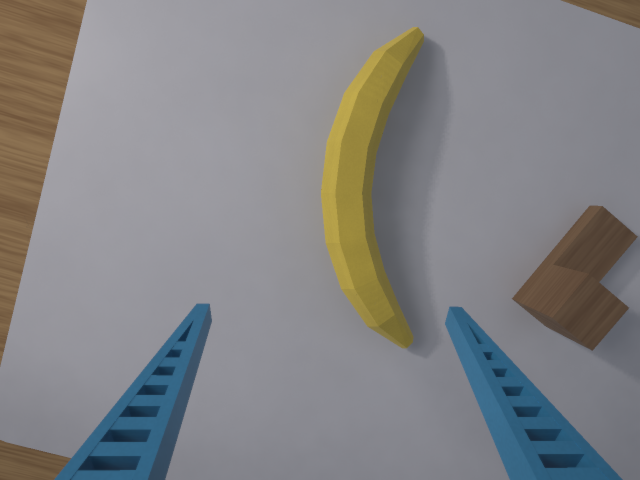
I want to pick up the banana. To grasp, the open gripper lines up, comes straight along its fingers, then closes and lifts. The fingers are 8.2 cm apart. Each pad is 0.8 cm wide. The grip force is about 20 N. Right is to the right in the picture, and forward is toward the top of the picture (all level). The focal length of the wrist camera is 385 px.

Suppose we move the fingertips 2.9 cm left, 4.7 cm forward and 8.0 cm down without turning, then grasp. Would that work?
No
